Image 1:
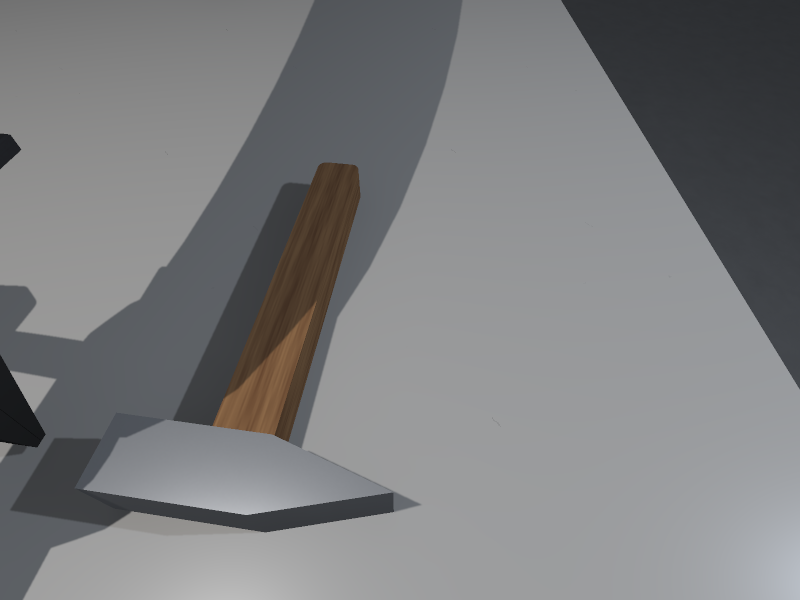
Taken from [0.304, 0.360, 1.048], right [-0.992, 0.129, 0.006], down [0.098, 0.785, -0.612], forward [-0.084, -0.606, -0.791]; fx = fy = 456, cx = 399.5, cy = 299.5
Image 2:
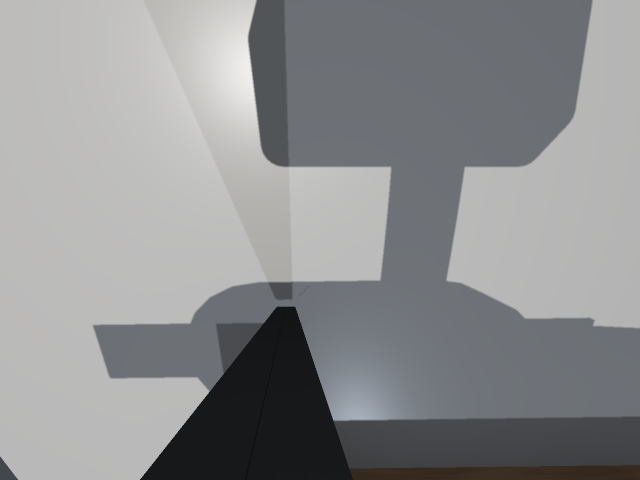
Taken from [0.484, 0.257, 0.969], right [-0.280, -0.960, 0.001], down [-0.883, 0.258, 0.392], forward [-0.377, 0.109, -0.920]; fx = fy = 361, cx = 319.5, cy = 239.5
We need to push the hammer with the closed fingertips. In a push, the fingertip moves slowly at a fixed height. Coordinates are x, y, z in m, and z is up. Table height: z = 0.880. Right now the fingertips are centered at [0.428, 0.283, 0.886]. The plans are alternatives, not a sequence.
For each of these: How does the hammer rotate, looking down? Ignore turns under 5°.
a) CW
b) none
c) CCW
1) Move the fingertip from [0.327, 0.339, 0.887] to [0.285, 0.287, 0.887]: c
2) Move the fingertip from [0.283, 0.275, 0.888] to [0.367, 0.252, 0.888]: c
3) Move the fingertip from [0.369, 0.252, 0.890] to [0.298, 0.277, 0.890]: a
